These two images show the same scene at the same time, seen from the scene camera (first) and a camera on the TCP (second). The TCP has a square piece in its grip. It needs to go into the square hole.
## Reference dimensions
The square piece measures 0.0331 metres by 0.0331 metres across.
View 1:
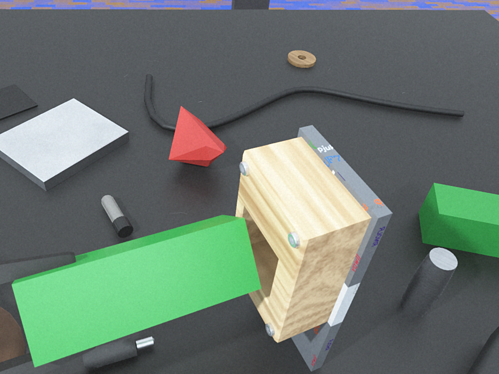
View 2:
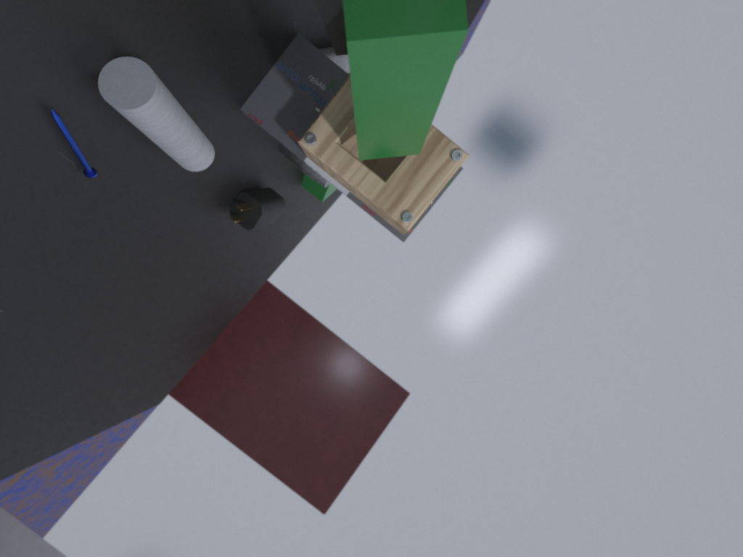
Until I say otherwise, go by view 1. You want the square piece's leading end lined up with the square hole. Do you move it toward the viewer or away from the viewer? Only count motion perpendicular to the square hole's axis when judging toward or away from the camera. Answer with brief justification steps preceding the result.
View 1: tip at [240, 249], square hole at [255, 253]
View 2: tip at [386, 127], square hole at [380, 137]
Let g be the gap along the axis, d the offset away from view 1's camera, and s the offset downward in view 1
s ≈ -4.1 mm
In view 1 it looks 5.9 mm out along the axis: 0.93 g + 0.36 d = 5.9
In view 2 it looks 5.2 mm out along the axis: 0.33 g + 0.88 d - 0.35 s = 5.2
Solving: g = 5.5 mm, d = 2.2 mm
Answer: toward

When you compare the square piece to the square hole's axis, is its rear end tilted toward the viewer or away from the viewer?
away

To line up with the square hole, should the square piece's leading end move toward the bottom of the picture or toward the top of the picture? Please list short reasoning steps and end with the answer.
Tip at [240, 249], square hole at [255, 253]
Gap along the axis ≈ 5.4 mm
Pushed straight in, it lands at [250, 246]
Its miss has a component of 8.5 px toward the top of the picture
Scale that way ≈ 2.09 px/mm
Offset = 8.5 / 2.09 = 4.1 mm
Answer: down

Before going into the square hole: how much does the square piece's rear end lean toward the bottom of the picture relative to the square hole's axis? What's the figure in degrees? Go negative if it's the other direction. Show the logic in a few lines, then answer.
Tip at [240, 249]
50 mm back along its center line: [138, 281]
If it were straight, that would be at [139, 282]
The difference has a component of 1.9 px toward the top of the picture
At about 2.27 px/mm, that's 1.9 / 2.27 = 0.8 mm
Its rear end leans asin(0.8 / 50) = 1° that way, so its tip points toward the bottom of the picture
Answer: -1
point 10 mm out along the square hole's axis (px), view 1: [236, 259]
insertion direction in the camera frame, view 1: [0.89, -0.25, 0.39]
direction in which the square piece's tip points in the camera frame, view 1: [0.91, -0.24, 0.34]
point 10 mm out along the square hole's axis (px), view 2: [380, 130]
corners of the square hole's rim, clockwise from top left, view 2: [375, 92], [424, 132], [385, 181], [336, 142]
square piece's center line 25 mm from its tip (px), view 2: [388, 104]
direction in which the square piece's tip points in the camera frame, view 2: [0.00, 0.00, 1.00]
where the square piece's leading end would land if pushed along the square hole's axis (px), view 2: [386, 130]
